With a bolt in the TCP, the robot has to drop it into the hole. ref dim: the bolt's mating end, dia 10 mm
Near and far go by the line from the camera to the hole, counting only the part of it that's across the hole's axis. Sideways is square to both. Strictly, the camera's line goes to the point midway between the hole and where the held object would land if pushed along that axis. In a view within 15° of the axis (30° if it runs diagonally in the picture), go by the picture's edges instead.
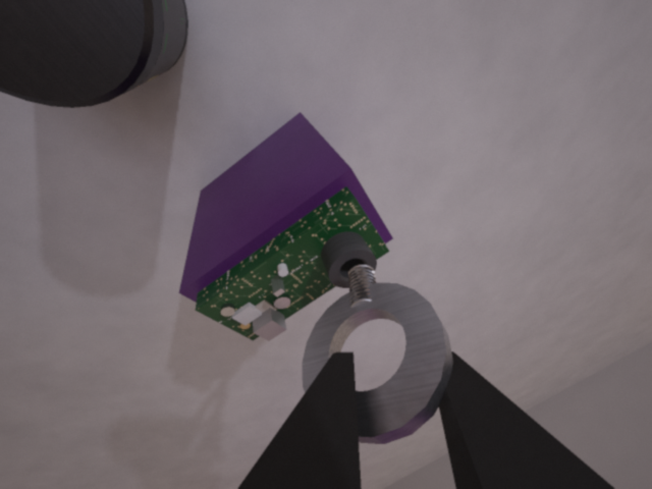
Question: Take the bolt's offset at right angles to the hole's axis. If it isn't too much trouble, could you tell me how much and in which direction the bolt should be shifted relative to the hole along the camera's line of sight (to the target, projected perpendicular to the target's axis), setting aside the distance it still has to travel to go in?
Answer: 3 mm away from the camera
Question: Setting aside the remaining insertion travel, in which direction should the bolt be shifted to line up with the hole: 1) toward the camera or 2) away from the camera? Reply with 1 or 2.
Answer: 2
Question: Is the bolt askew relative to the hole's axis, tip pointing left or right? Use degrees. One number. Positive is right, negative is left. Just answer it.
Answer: 16.5
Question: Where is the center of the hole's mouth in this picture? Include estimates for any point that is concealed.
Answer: [353, 269]
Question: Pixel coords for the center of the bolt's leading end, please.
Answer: [361, 273]
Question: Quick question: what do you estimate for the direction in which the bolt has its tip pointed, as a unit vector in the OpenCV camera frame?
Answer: [0.03, -0.64, 0.77]
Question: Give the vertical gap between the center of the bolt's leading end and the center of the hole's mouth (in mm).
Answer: 6 mm
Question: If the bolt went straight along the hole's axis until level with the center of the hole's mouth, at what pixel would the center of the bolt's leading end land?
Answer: [355, 262]
